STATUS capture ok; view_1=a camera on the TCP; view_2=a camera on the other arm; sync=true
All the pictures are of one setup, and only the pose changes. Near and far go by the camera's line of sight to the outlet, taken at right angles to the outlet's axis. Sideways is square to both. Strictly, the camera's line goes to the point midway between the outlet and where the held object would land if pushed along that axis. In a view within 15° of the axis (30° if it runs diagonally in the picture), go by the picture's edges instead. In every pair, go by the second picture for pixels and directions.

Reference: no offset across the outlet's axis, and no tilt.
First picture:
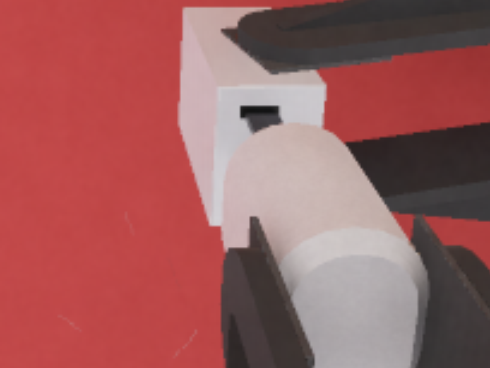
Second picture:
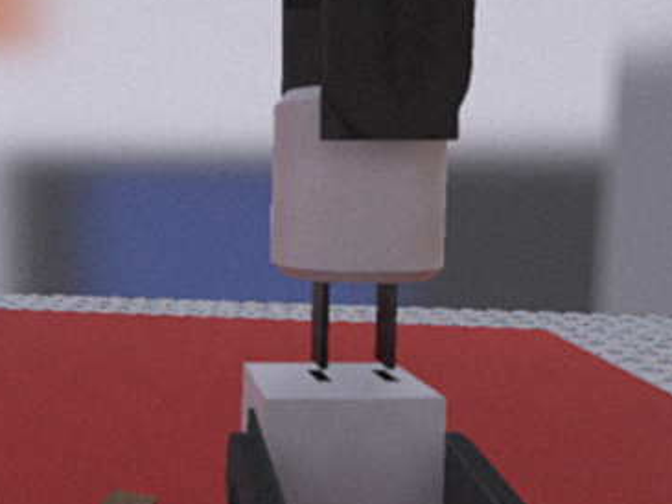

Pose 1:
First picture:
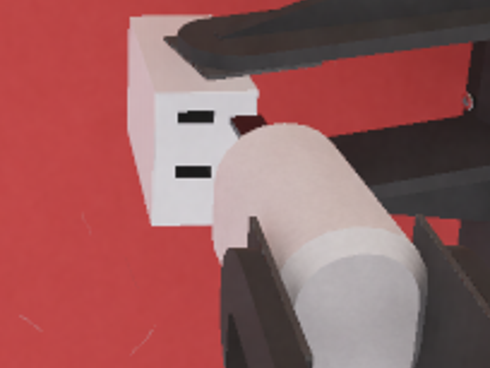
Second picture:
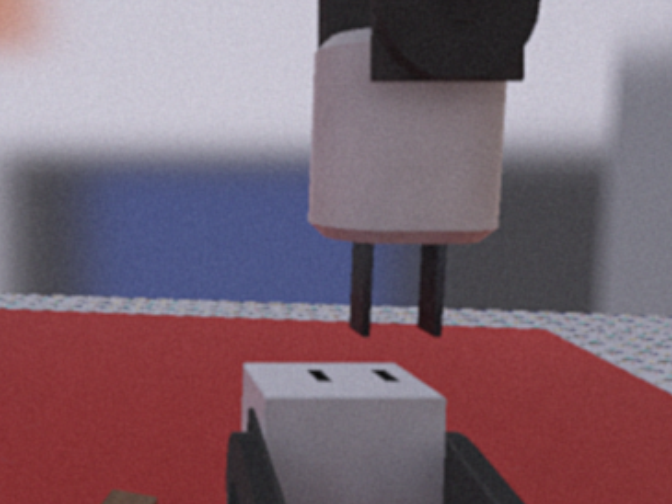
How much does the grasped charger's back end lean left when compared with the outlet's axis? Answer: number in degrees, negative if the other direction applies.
-1
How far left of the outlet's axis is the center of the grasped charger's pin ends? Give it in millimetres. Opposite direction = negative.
-7

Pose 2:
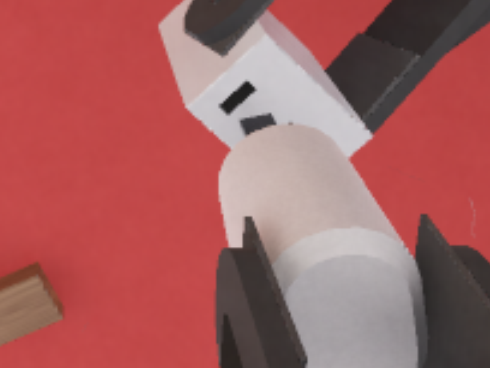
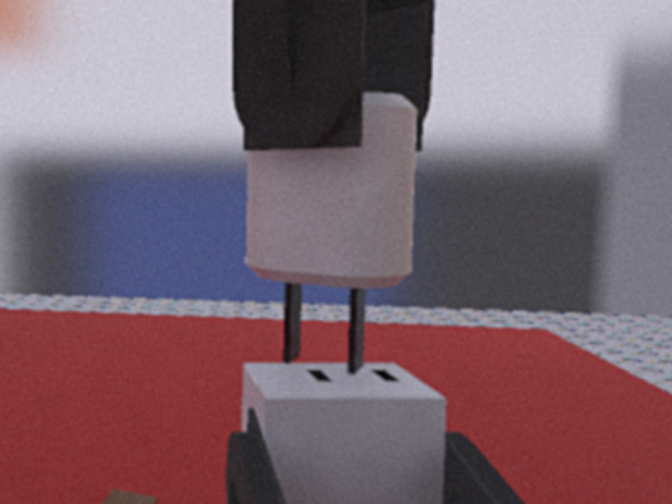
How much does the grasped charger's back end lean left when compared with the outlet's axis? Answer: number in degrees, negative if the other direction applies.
0
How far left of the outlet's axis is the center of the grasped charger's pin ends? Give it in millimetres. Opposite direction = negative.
5

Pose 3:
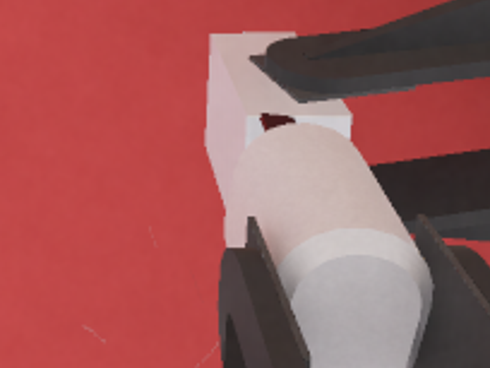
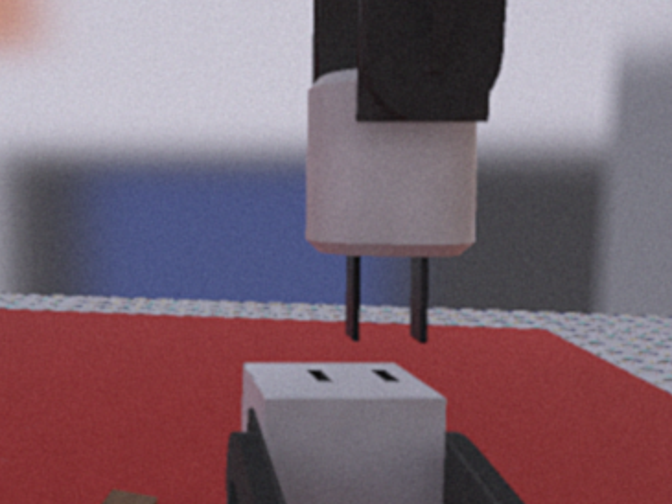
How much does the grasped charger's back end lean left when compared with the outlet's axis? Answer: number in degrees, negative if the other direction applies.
1
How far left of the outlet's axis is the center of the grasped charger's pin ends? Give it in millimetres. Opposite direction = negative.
-6

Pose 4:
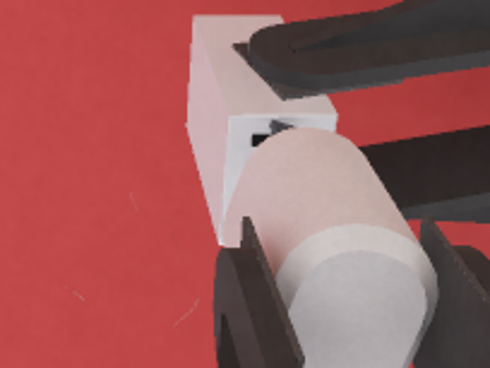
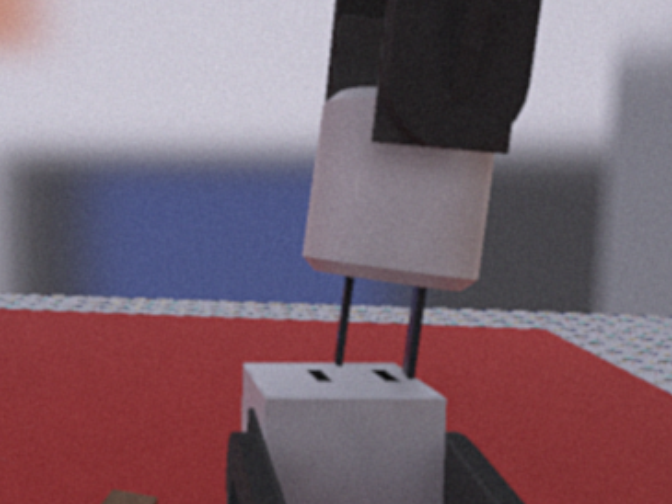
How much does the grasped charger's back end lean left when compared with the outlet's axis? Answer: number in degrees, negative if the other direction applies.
-6
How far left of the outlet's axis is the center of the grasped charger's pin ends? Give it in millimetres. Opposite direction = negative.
-4
